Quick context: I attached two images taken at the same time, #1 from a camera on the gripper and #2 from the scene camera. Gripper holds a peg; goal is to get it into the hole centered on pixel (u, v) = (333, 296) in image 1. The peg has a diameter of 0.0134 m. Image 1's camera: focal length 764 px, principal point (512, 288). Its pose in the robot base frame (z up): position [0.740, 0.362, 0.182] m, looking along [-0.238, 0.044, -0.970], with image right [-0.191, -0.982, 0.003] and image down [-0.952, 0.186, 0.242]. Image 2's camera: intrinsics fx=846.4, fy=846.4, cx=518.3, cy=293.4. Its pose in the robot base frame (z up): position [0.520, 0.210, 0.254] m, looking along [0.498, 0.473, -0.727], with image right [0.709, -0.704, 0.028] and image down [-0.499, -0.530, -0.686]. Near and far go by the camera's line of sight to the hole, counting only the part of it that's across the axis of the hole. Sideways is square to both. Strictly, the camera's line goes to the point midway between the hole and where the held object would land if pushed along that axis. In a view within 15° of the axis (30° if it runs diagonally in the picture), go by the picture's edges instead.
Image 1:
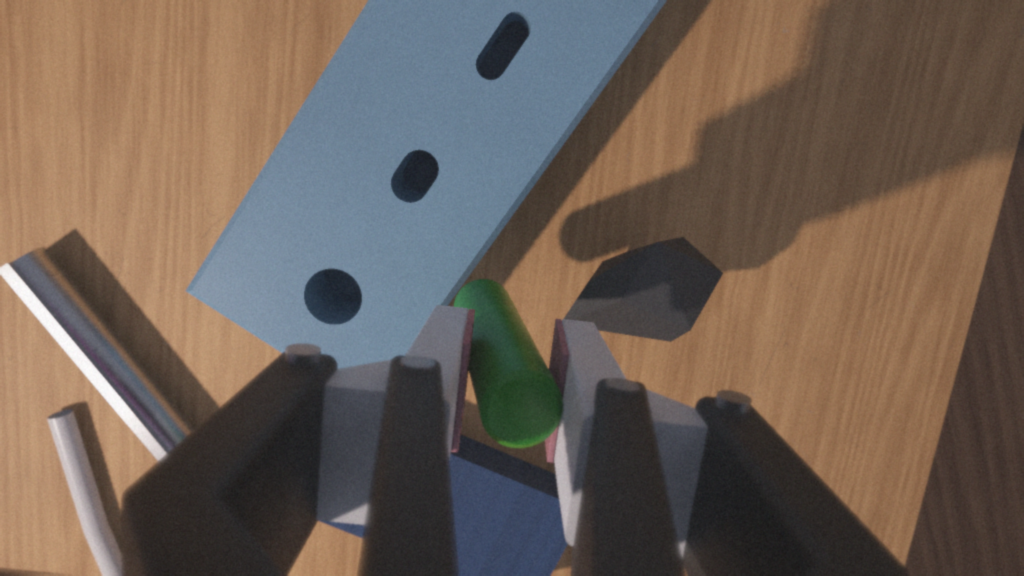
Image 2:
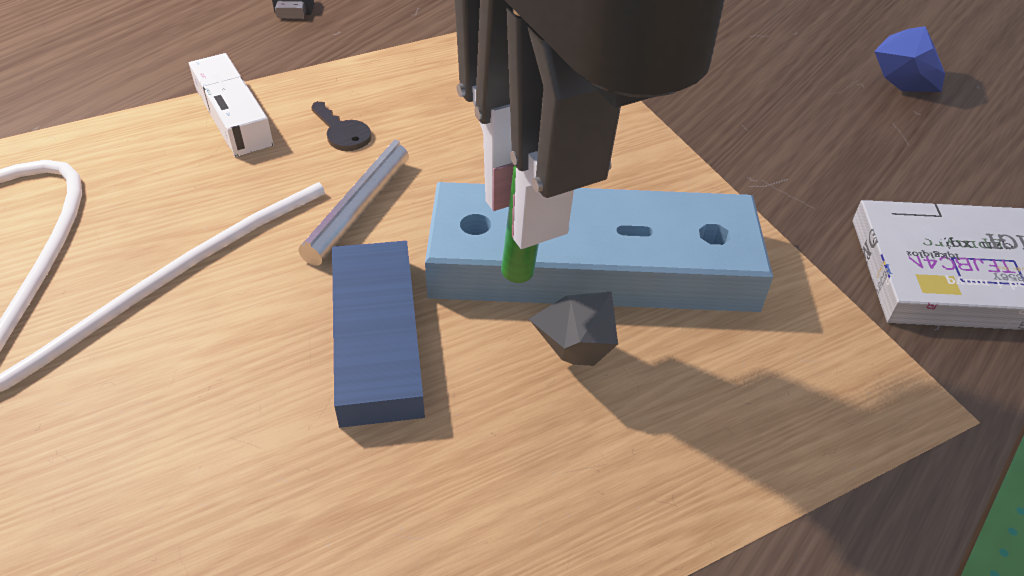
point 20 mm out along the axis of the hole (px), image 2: (475, 188)
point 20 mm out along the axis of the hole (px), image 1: (311, 321)
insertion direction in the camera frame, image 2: [-0.03, 0.69, 0.73]
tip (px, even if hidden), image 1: (482, 305)
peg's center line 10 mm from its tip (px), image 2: (519, 256)
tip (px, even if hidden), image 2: (517, 271)
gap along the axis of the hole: 1.8 mm
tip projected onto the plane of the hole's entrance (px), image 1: (482, 303)
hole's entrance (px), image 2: (475, 224)
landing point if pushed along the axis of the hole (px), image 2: (517, 274)
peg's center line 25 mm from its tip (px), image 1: (495, 340)
